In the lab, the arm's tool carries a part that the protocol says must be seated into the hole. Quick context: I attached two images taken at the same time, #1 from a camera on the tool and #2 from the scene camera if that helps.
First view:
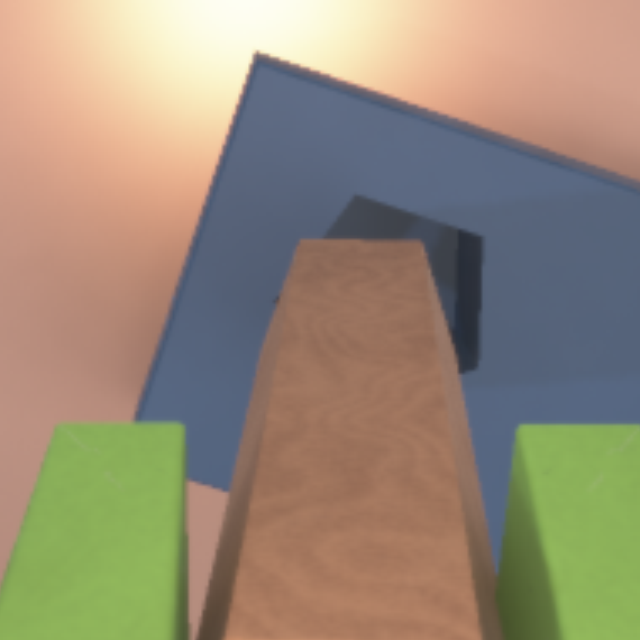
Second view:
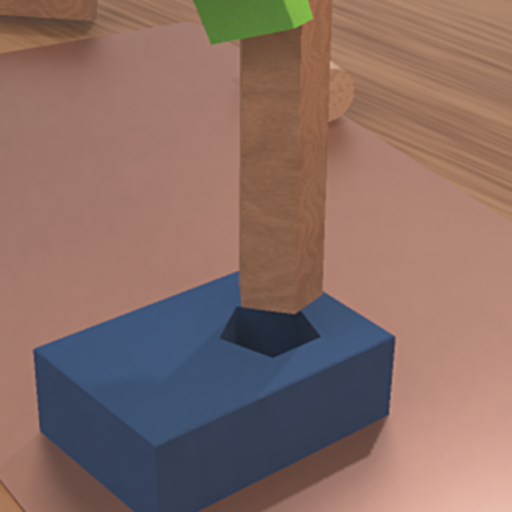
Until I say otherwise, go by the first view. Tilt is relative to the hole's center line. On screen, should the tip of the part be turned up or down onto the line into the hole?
down

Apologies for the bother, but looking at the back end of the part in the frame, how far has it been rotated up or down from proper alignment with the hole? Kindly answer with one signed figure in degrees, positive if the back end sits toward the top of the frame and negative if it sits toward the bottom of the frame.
-3°

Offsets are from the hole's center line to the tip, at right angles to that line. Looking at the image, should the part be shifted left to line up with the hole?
No

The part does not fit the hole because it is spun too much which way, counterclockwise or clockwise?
counterclockwise

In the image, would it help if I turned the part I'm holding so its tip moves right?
No
